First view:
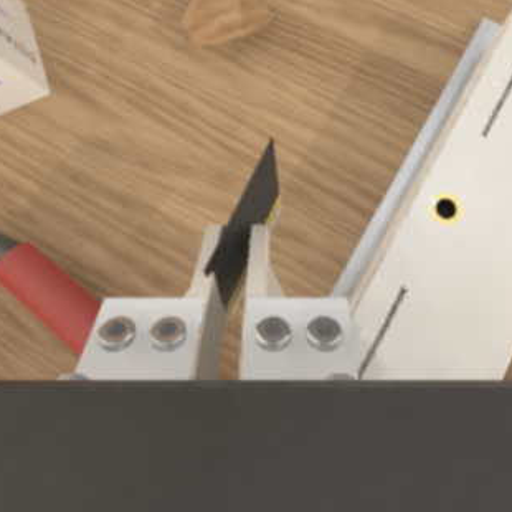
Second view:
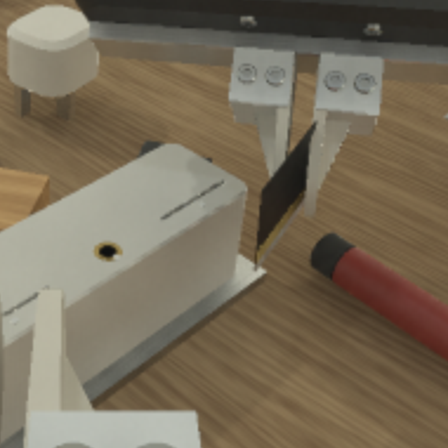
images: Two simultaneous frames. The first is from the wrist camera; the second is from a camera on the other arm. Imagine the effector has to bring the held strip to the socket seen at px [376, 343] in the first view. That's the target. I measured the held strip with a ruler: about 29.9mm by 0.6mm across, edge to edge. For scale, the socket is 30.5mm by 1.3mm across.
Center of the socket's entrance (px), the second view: [193, 199]
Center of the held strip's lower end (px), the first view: [256, 260]
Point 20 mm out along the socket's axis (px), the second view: [198, 149]
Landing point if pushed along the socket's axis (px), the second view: [276, 255]
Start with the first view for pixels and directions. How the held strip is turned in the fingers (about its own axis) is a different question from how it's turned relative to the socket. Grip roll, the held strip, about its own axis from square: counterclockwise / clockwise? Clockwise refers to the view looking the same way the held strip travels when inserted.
Clockwise
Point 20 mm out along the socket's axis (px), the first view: [384, 352]
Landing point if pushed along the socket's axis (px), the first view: [260, 262]
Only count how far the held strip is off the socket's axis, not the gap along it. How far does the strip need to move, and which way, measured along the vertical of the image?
19.3 mm toward the bottom
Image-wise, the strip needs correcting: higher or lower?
Lower
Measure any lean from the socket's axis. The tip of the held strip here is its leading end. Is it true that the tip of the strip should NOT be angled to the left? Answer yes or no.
yes
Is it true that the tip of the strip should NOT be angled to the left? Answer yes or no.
yes
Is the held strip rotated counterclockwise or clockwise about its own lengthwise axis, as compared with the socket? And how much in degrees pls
Counterclockwise, 9 degrees
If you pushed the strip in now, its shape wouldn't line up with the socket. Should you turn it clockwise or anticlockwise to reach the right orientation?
Turn it clockwise.
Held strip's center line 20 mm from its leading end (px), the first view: [249, 231]
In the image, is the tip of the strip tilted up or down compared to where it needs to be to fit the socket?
down
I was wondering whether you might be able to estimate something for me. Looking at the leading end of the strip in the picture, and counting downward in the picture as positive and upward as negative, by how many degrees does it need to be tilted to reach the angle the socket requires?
-15°
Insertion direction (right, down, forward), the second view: [-0.03, 0.86, 0.52]
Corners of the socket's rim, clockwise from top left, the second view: [159, 218], [221, 180], [224, 182], [162, 220]
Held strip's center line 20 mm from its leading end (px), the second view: [285, 194]
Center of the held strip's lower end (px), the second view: [280, 236]
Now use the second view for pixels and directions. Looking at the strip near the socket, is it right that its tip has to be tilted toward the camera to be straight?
Yes
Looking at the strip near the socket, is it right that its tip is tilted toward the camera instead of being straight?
No
